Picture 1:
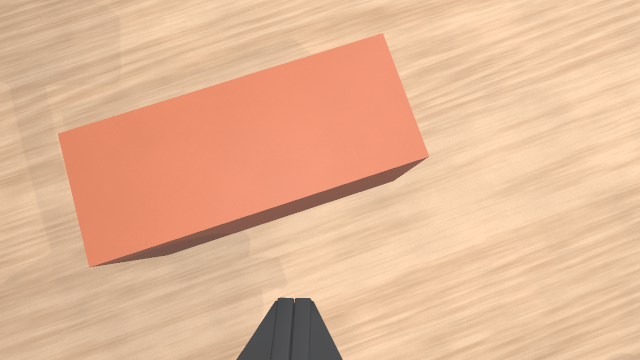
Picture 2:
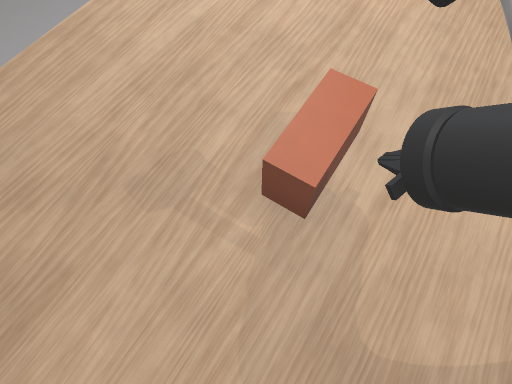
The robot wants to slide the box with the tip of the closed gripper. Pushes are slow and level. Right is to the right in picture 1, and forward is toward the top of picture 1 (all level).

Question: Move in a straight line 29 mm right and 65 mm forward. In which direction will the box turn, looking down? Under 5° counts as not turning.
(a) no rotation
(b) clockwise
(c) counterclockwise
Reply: c
